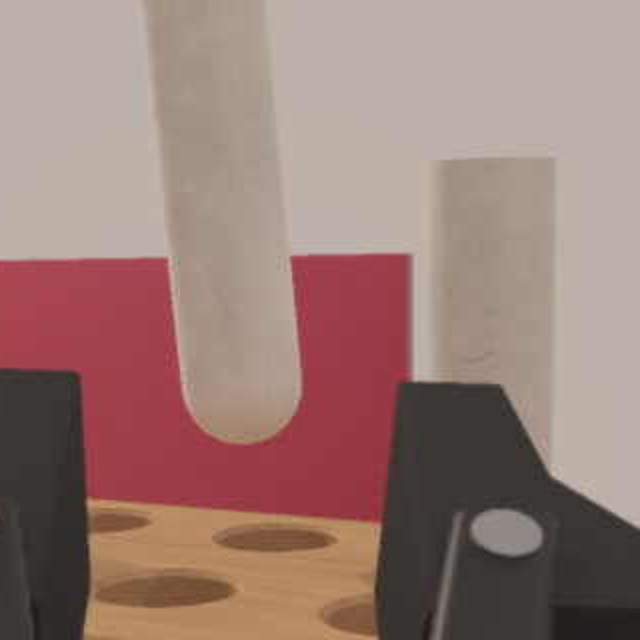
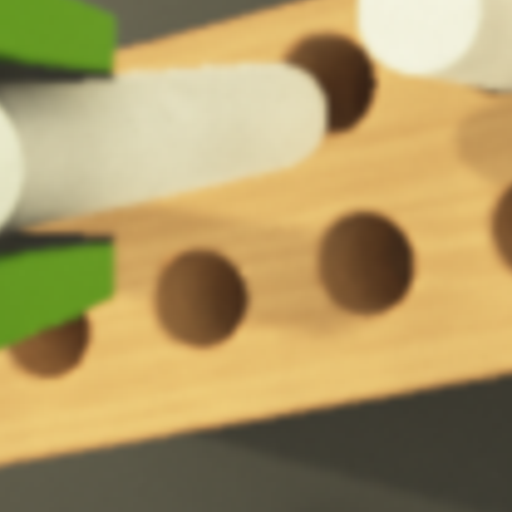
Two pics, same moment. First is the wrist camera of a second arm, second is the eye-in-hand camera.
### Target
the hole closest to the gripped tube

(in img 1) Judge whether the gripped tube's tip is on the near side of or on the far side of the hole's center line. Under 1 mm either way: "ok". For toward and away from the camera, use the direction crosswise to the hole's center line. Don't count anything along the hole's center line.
near side
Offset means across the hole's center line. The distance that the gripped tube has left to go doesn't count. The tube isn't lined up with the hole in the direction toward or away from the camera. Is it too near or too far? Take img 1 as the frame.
Too near
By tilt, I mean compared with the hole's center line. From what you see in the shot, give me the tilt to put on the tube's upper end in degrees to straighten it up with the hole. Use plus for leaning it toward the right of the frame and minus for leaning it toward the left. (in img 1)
5°
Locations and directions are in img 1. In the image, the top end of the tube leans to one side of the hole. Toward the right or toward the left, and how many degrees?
Toward the left, 5°
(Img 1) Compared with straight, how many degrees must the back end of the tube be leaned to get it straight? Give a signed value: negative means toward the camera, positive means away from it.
+3°
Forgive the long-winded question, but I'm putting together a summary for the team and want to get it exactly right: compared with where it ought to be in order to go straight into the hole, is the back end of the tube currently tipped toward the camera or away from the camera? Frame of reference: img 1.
Toward
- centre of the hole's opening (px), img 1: (278, 536)
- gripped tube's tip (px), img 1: (247, 441)
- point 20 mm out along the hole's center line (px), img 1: (275, 398)
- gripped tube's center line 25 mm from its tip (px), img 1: (229, 262)
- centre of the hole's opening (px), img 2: (326, 84)
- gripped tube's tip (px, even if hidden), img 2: (292, 113)
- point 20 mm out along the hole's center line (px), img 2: (285, 78)
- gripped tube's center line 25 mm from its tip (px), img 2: (228, 122)
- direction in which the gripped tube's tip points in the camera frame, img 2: [0.36, -0.08, 0.93]
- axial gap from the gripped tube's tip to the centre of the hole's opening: 14 mm
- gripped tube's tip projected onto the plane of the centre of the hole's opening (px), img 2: (322, 115)
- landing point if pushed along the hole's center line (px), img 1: (249, 542)
